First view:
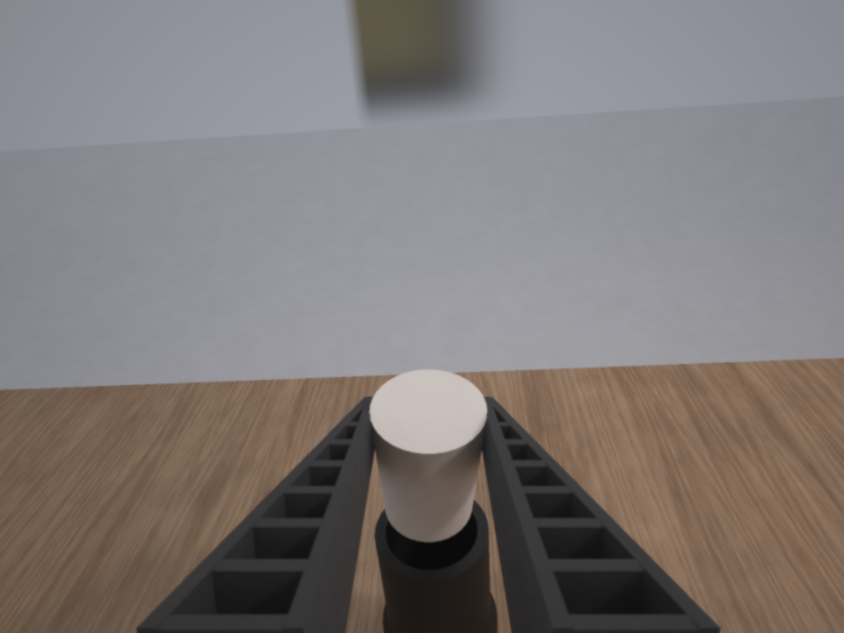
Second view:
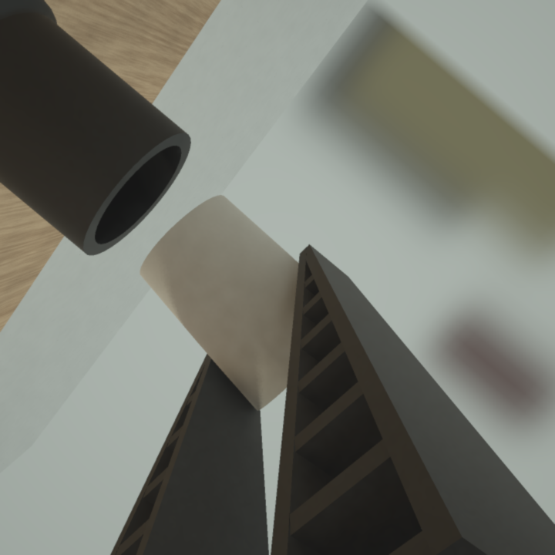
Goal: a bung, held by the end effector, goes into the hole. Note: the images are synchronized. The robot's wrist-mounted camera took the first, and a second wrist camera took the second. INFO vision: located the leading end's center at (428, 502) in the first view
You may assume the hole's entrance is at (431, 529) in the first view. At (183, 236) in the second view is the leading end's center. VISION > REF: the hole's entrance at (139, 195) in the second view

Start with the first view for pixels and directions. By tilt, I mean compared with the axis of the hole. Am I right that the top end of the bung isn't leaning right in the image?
No

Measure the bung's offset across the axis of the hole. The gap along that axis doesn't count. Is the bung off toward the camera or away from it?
toward

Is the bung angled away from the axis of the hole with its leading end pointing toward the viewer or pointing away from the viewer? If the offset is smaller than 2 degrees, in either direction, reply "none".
away

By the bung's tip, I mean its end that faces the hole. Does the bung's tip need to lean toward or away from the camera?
It needs to lean toward the camera.
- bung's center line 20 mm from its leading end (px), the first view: (428, 456)
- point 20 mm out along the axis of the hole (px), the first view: (426, 481)
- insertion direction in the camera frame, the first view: [0.07, 0.86, 0.50]
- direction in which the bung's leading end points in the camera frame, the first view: [0.00, 0.81, 0.59]
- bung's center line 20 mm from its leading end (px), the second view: (247, 301)
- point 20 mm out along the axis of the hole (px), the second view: (209, 253)
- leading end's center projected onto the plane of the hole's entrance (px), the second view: (136, 196)
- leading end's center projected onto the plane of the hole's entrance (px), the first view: (431, 534)

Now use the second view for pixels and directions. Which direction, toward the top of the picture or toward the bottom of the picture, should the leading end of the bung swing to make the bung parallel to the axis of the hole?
down

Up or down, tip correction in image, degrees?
Down 6°

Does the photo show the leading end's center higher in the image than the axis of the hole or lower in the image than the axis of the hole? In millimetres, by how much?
0.7 mm lower

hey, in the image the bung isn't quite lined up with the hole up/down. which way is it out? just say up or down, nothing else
down
